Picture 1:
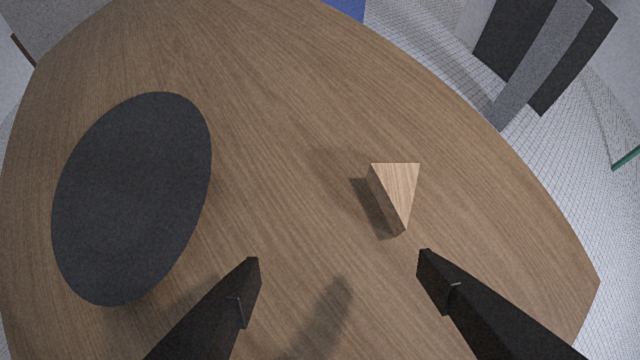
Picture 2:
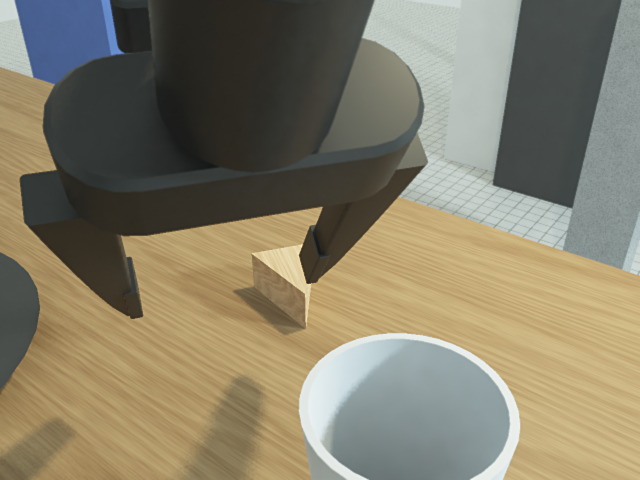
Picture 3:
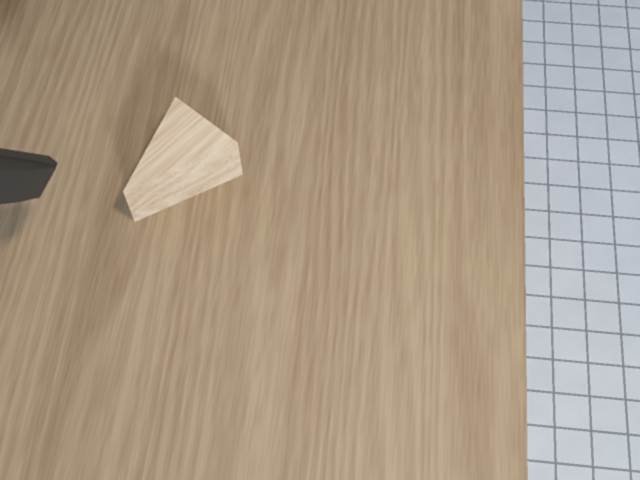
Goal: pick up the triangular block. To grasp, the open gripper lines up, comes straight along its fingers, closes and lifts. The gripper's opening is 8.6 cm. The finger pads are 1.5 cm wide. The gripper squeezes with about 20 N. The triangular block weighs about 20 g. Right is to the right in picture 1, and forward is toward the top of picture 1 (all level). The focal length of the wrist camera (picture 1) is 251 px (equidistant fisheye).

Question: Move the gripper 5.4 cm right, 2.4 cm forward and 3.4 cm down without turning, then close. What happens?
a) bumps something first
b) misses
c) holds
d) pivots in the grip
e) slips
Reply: b
